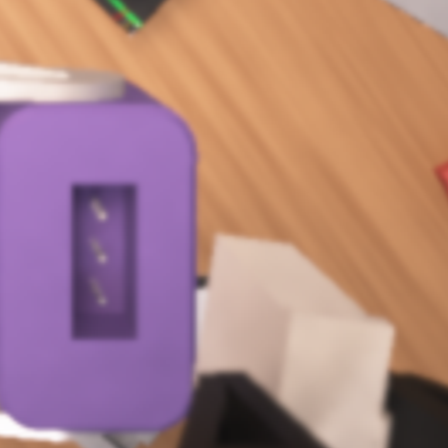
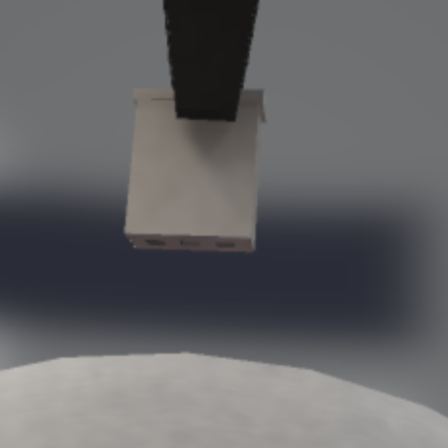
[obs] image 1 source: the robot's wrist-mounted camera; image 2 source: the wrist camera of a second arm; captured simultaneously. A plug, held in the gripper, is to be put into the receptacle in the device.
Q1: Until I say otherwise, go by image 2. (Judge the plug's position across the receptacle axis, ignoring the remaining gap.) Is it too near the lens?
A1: No
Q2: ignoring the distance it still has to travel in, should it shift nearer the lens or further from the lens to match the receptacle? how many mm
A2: nearer the lens, 11 mm
